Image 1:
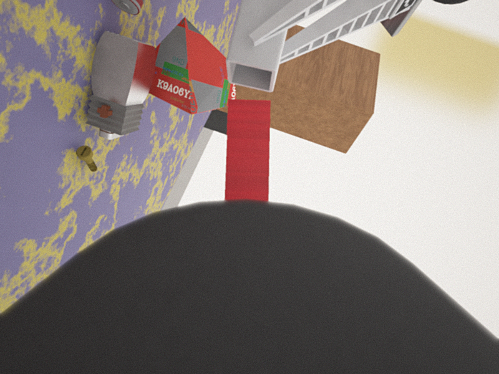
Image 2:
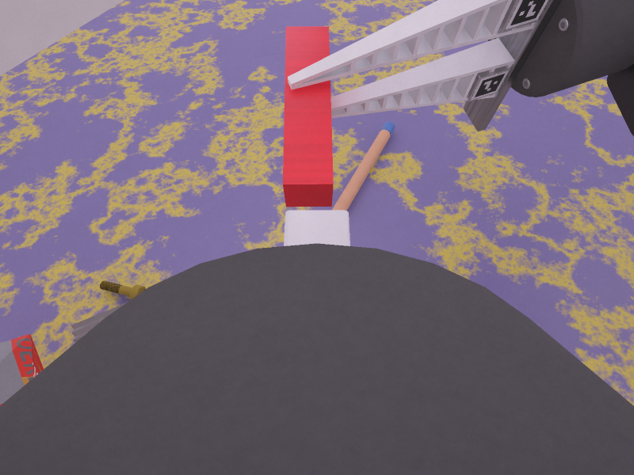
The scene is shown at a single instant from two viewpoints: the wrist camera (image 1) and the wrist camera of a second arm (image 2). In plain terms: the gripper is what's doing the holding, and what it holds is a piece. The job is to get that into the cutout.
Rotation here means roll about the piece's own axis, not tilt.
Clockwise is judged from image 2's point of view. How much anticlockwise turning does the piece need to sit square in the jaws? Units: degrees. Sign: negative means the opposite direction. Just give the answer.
0
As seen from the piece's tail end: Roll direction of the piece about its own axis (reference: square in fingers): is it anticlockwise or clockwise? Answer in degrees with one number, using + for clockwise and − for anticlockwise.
0
